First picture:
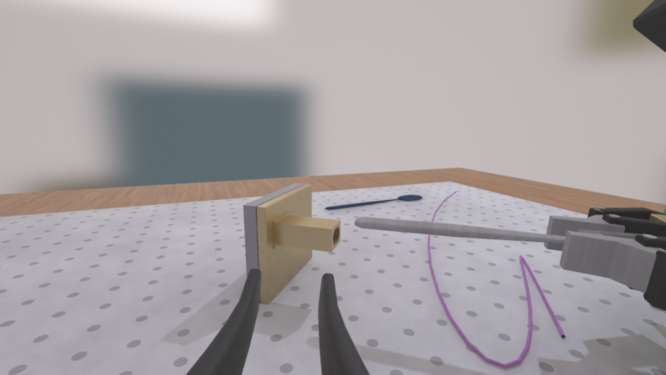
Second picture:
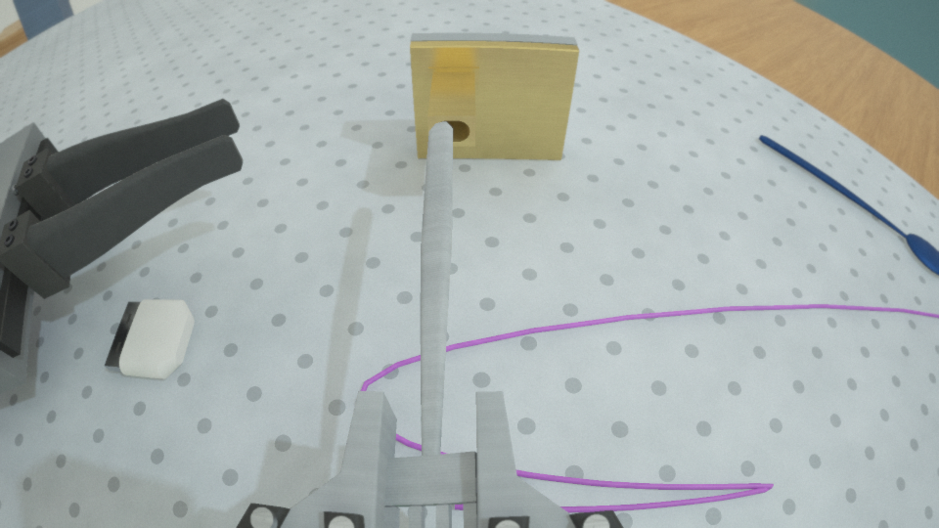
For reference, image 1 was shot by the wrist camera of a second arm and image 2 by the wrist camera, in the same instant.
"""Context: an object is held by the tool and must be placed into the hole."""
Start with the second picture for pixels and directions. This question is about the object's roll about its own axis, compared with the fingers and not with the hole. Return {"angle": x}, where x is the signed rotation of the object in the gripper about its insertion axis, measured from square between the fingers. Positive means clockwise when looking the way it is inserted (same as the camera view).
{"angle": -14.5}
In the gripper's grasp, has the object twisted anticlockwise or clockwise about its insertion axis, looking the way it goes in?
Anticlockwise
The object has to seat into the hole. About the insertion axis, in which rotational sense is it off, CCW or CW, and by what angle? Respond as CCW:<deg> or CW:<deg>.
CCW:16.4
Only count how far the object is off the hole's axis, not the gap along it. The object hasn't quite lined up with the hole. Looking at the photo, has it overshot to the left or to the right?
It has overshot to the left.
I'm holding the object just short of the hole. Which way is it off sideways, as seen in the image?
Left.
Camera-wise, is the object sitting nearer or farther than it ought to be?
nearer
